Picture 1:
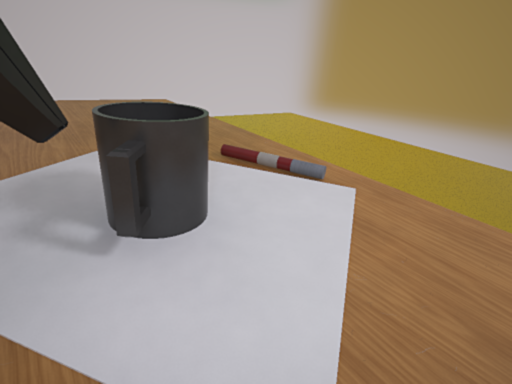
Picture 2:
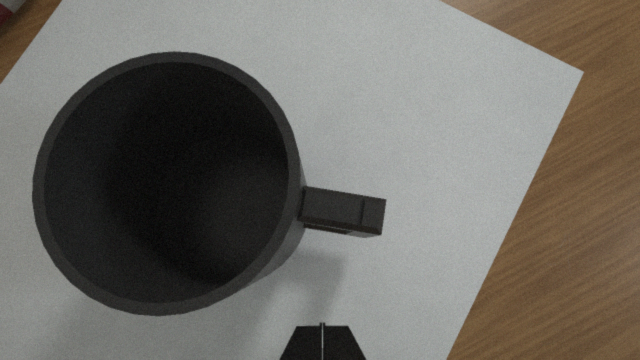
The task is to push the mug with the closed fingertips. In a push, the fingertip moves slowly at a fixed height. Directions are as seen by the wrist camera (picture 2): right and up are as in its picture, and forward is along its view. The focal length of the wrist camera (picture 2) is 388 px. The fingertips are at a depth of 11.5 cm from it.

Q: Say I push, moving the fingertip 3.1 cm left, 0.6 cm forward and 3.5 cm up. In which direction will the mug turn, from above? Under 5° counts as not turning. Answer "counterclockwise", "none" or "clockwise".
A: none

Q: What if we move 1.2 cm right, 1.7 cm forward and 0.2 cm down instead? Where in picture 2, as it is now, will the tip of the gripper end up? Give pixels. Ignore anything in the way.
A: (357, 322)
